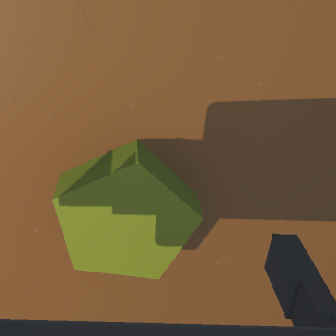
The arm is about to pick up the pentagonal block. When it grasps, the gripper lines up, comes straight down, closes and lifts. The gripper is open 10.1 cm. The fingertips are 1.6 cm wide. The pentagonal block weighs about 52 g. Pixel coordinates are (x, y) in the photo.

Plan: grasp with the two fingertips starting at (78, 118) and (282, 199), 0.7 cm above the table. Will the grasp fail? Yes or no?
Yes
